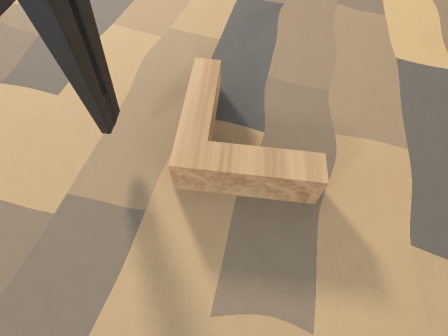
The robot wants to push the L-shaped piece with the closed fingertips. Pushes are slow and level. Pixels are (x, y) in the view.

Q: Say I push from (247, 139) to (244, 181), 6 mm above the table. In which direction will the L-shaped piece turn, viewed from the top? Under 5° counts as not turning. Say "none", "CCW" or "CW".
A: CW
